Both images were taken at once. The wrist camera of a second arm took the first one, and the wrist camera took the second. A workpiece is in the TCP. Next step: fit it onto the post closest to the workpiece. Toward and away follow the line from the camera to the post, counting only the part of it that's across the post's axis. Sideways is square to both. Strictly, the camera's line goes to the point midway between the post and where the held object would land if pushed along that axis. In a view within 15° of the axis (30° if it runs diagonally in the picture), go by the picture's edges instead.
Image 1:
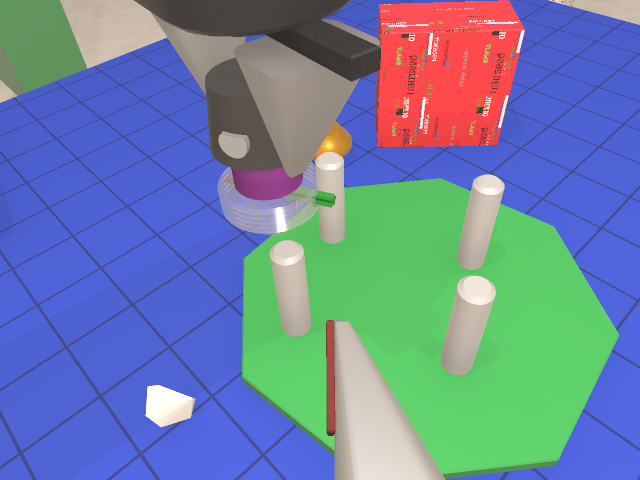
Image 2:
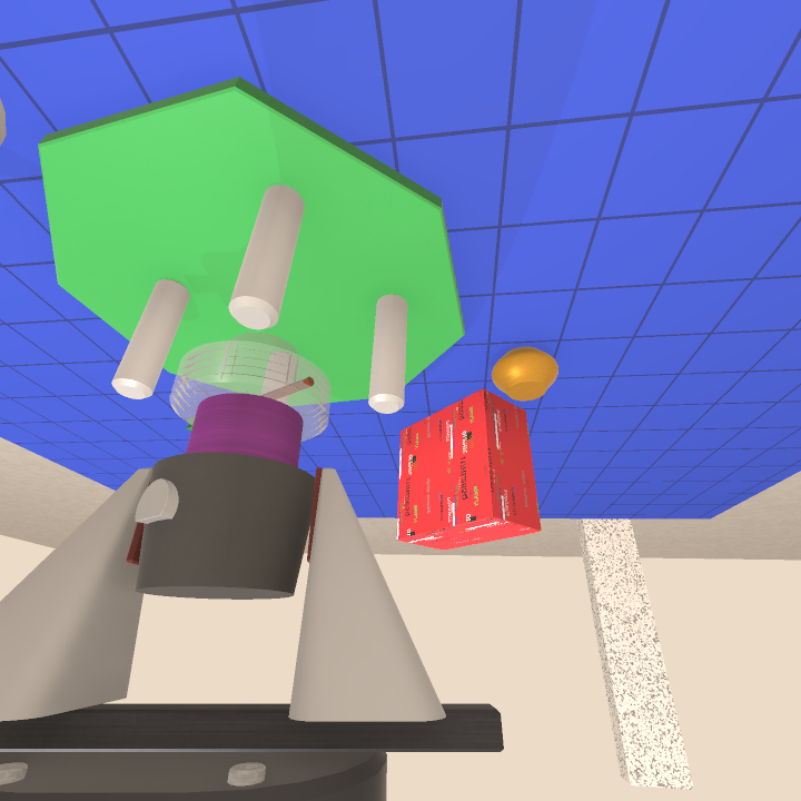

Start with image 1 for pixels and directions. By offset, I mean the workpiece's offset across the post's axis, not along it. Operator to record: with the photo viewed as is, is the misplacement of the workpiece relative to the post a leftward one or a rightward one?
Leftward

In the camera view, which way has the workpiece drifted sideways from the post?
To the left

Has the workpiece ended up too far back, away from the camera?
Yes

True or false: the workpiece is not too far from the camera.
False

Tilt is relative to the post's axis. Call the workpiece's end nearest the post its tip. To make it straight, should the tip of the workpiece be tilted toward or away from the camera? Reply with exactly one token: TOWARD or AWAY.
AWAY

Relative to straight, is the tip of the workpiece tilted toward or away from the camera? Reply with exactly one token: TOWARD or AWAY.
TOWARD
